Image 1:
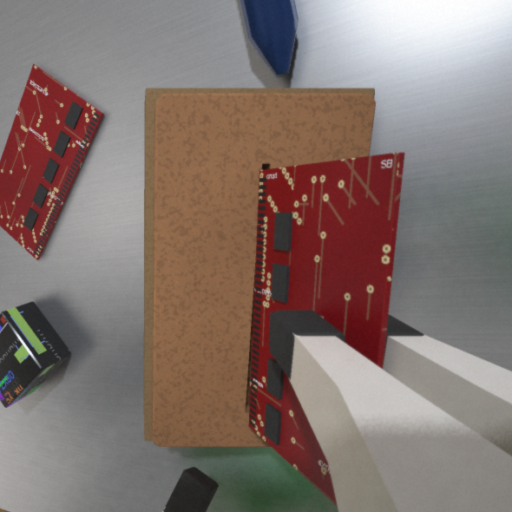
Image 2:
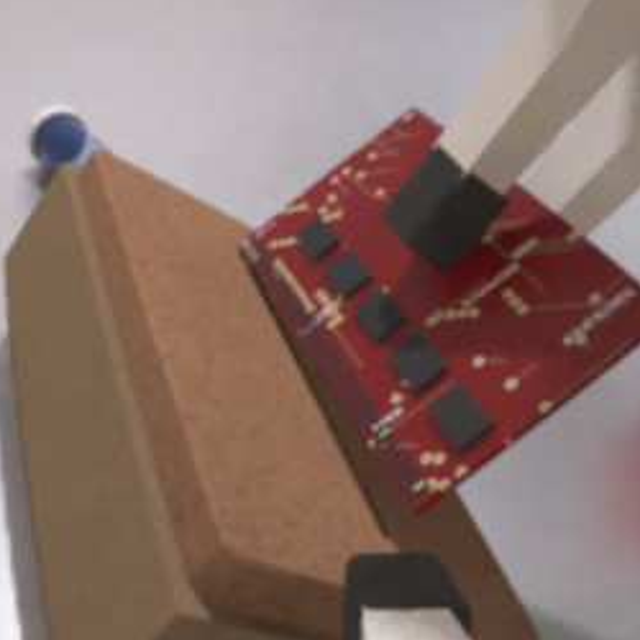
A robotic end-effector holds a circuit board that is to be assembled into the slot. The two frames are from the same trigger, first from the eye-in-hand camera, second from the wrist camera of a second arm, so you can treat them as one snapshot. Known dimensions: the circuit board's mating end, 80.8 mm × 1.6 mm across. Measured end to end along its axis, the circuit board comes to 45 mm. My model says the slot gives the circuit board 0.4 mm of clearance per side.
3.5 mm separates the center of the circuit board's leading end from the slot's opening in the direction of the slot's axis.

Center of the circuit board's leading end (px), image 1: (255, 305)
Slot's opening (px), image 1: (256, 297)
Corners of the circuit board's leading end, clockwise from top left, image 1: (258, 176), (263, 176), (252, 420), (248, 420)
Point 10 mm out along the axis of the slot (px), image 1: (266, 307)
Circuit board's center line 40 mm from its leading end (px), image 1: (360, 347)
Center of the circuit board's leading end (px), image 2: (311, 354)
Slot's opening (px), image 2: (301, 366)
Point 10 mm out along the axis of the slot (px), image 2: (337, 323)
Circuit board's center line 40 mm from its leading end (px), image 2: (498, 208)
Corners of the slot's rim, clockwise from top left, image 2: (237, 250), (246, 255), (392, 536), (380, 532)
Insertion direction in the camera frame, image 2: [-0.57, 0.68, 0.46]
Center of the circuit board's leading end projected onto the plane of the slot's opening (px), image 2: (298, 369)
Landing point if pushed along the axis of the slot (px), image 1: (252, 301)
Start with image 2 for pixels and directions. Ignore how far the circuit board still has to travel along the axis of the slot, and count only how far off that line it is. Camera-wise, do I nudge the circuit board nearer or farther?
farther
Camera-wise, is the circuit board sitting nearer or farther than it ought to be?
nearer
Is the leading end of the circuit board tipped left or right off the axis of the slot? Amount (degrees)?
Left, 12°
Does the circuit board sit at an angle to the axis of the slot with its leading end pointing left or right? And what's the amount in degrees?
Left, 12°
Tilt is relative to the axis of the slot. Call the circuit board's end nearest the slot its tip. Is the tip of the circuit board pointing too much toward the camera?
Yes
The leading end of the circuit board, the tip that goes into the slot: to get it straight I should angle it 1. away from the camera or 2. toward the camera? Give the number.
1
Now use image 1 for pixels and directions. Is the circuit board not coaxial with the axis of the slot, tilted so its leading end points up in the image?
No
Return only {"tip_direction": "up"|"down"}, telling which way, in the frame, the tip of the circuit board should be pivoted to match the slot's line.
{"tip_direction": "up"}
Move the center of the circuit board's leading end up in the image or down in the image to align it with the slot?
Up
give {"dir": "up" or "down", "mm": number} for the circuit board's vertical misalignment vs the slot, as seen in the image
{"dir": "down", "mm": 1.5}
